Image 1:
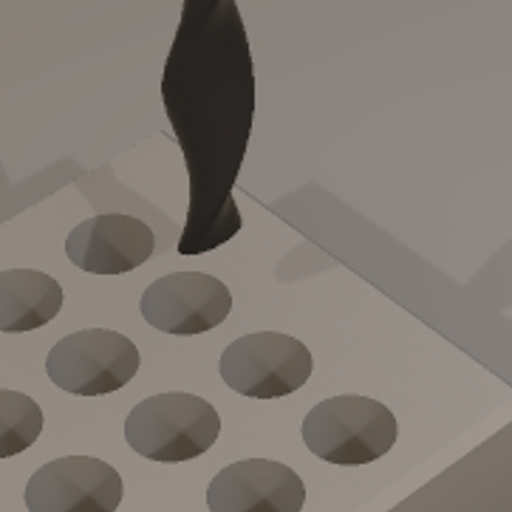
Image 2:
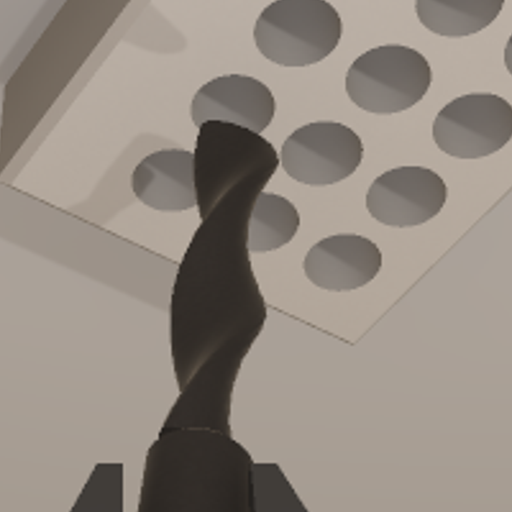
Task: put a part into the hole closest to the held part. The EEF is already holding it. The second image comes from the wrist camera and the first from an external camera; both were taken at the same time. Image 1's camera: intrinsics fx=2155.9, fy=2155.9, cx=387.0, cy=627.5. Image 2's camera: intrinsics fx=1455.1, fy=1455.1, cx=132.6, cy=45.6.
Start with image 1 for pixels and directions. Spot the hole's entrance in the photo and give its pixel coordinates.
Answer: (185, 302)
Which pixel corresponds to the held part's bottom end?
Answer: (210, 234)
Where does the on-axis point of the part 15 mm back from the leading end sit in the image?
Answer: (208, 123)
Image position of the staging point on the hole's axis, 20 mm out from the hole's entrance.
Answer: (173, 176)
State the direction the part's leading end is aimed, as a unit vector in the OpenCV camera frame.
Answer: [-0.05, 0.72, 0.70]
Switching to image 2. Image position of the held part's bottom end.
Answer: (238, 141)
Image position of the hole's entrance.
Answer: (232, 108)
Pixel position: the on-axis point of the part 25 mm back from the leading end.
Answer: (222, 279)
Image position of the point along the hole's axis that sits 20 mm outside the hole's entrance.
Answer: (244, 208)
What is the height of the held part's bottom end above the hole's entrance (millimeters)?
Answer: 11.7
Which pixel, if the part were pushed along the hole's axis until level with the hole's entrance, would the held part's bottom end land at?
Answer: (232, 85)
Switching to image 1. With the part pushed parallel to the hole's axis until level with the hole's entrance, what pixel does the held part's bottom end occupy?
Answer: (216, 306)
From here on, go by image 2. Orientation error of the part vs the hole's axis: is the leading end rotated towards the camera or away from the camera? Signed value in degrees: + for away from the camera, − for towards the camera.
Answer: 1.6
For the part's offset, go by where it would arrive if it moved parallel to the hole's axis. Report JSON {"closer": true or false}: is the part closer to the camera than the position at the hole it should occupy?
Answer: {"closer": true}
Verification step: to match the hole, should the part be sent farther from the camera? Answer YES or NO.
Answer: YES
